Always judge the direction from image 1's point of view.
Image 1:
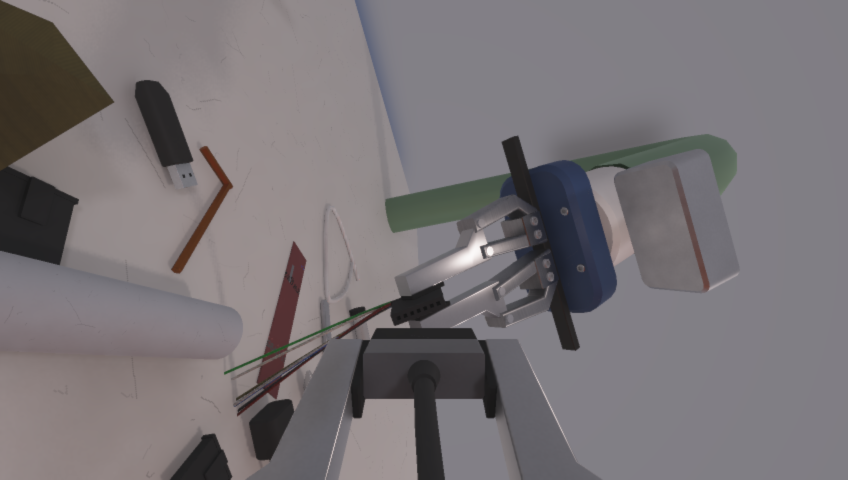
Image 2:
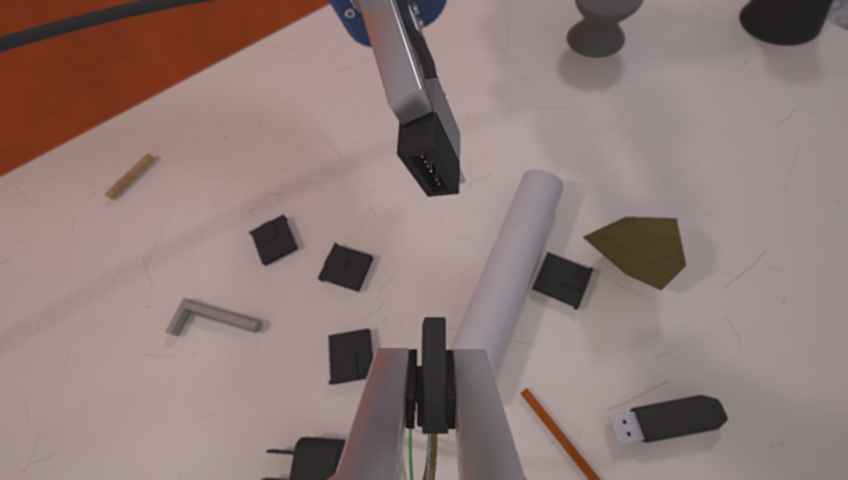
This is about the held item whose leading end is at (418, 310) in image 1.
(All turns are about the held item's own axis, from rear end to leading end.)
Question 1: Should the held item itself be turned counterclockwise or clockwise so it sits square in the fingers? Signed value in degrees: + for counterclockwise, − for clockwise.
-3
